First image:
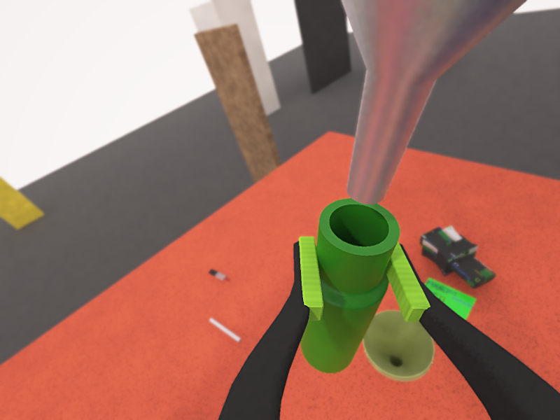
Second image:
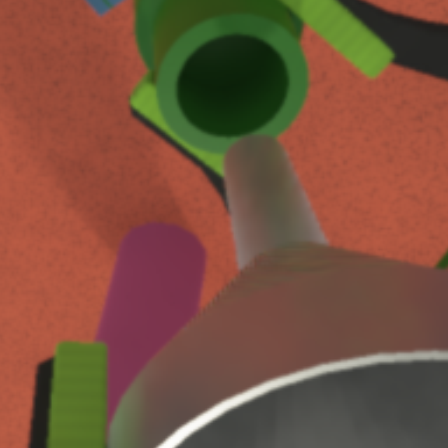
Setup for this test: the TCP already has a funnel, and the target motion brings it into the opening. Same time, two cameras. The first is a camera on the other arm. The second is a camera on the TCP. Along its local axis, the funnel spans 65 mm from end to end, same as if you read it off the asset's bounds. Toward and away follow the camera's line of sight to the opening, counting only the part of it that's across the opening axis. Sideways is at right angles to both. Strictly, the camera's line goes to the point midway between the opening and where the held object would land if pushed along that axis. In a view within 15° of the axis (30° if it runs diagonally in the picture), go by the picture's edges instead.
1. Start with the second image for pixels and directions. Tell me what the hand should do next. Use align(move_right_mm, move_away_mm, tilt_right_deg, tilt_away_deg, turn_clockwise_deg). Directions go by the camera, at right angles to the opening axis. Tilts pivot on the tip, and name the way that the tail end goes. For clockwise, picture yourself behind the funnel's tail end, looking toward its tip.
align(-0.9, -4.4, -2, -1, 0)
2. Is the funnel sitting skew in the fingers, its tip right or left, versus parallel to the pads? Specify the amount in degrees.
2° left
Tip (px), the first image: (365, 191)
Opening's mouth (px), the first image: (358, 223)
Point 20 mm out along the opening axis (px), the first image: (373, 167)
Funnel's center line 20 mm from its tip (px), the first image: (389, 112)
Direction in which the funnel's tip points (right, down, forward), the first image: [0.01, 0.68, 0.73]
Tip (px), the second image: (254, 162)
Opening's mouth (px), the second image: (232, 87)
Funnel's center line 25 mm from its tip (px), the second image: (286, 268)
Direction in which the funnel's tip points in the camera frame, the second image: [-0.01, -0.63, 0.77]
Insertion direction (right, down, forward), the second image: [0.03, -0.63, 0.78]
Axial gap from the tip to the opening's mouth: 16 mm
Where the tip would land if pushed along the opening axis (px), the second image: (243, 111)
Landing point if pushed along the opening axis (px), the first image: (354, 234)
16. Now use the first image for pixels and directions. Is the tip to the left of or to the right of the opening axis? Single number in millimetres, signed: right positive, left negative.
0
